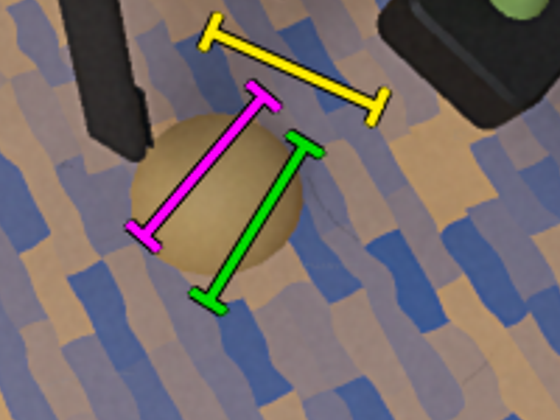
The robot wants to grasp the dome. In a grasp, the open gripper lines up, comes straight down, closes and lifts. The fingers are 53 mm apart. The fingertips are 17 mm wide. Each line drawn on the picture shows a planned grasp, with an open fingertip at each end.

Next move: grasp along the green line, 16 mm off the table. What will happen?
It slips out as the fingers close.
